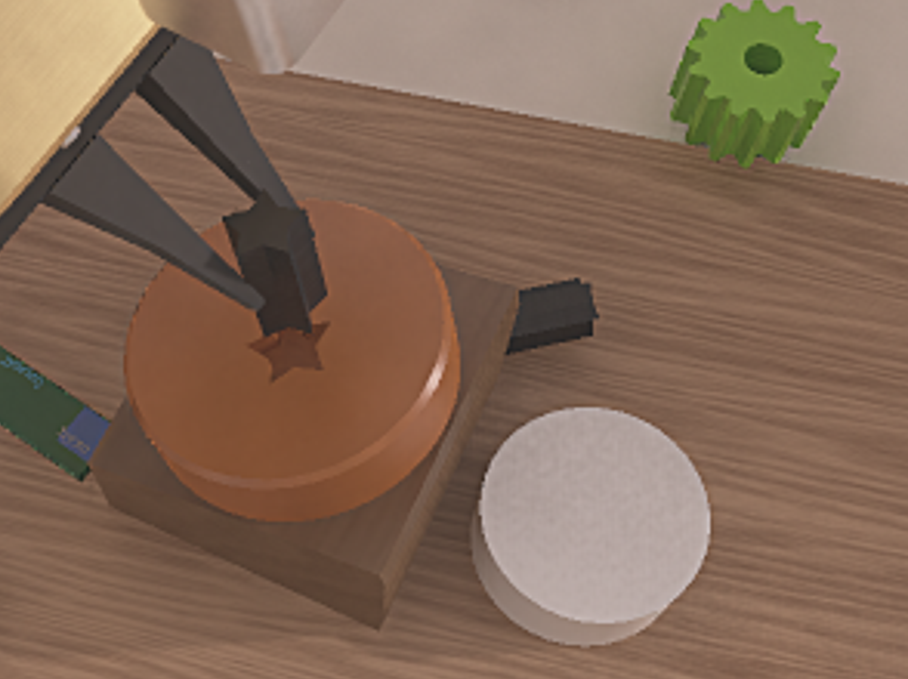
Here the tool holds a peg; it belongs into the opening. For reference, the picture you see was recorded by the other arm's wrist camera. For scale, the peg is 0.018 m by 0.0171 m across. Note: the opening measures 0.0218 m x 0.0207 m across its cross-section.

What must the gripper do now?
Swing the peg's rear end 3° left, pivoting on its tip. Turn it 10° counterclockwise, as seen from its rear end. Shift the peg 3 mm left and 3 mm to the far side. Then slide it straight in.
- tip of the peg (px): (289, 308)
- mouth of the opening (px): (290, 345)
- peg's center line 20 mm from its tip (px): (273, 256)
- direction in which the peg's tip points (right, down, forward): [0.16, 0.45, 0.88]
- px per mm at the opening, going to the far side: 3.4
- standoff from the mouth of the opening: 19 mm
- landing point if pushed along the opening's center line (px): (307, 350)
